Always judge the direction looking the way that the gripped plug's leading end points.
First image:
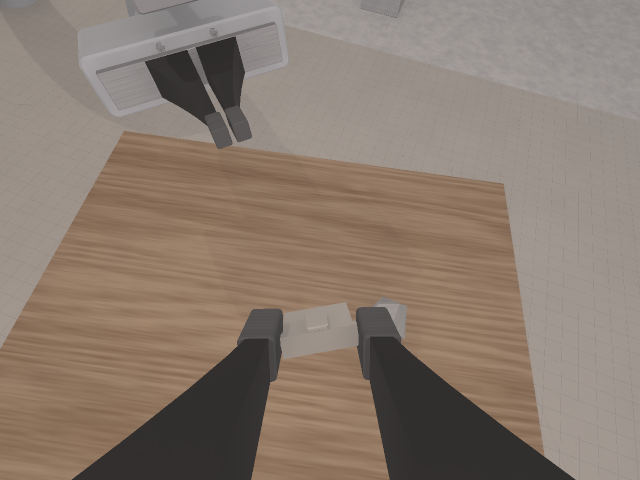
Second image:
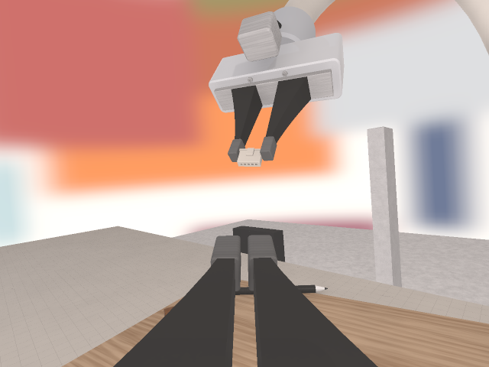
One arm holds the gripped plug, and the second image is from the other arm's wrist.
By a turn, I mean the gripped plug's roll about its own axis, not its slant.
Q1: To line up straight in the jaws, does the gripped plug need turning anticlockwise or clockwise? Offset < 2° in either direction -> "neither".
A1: Clockwise
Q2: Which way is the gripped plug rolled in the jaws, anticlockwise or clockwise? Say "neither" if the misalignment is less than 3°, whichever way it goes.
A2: Anticlockwise
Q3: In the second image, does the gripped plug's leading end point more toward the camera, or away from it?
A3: Toward
